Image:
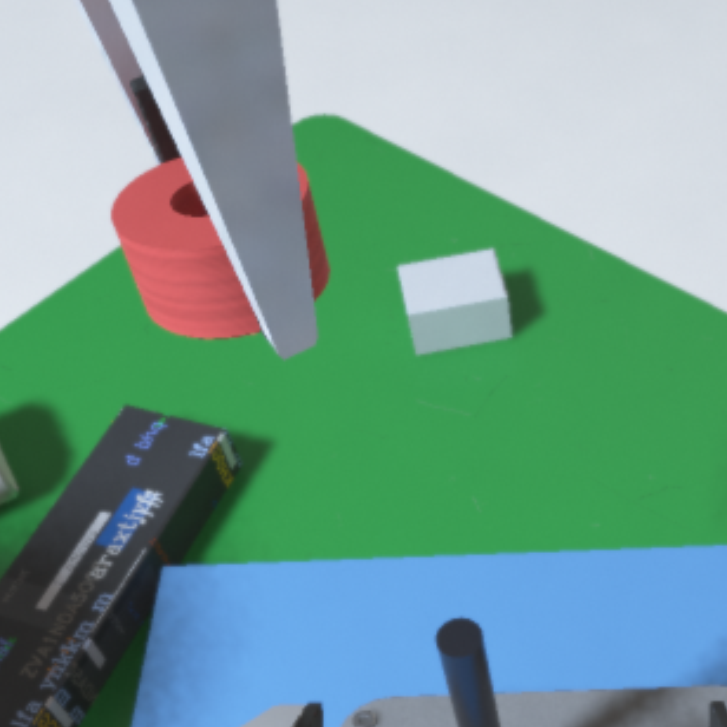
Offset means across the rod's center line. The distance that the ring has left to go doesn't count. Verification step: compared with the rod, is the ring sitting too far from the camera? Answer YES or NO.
YES
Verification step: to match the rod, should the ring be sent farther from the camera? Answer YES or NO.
NO
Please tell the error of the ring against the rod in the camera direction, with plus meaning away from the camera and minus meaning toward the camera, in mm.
+21.3 mm
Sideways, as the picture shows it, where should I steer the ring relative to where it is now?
Further right
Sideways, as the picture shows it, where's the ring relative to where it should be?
Too far left
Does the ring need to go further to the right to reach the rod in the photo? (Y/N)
Y
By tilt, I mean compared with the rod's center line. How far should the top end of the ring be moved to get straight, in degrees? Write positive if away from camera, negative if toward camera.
-8.5°
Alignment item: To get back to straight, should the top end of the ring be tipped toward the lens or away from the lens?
The top end should be tipped 8.5° toward the lens.
